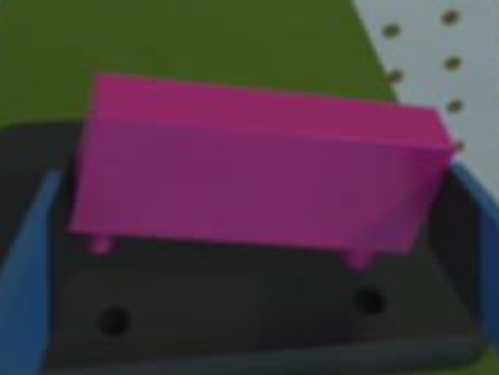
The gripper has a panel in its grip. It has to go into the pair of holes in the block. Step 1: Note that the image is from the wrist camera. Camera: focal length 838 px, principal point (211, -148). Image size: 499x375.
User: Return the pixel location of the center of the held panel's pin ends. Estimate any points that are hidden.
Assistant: (229, 251)
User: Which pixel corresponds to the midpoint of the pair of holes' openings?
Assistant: (244, 309)
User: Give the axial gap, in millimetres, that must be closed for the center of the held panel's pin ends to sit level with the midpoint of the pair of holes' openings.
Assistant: 11.9 mm
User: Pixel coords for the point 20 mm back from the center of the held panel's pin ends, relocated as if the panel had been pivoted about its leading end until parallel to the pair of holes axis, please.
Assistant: (239, 170)
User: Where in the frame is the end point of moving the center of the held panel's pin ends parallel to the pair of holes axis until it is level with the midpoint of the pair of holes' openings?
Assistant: (224, 295)
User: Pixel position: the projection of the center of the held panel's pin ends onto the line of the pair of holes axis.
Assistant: (250, 265)
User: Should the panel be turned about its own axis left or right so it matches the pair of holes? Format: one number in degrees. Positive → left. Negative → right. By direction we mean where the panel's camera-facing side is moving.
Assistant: -1
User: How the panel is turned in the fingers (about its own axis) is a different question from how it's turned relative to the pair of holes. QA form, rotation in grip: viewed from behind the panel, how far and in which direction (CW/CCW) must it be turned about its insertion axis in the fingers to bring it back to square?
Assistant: 5° CW
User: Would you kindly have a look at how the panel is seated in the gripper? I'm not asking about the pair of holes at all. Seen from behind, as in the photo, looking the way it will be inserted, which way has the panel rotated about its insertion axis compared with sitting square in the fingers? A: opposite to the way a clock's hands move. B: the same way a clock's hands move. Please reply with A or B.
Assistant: A
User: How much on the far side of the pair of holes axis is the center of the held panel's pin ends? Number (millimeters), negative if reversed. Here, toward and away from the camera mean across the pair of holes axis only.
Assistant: 2.0
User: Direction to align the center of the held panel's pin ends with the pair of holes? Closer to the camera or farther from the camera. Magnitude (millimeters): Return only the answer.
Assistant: 2.0 mm closer
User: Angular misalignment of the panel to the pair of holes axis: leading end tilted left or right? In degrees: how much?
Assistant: 9° left
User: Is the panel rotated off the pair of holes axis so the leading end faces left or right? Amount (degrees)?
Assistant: 9° left
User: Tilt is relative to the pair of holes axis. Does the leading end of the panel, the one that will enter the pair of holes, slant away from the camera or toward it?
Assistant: toward
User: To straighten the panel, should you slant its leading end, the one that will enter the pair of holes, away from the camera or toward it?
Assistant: away
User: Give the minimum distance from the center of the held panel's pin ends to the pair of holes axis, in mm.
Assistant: 4.4
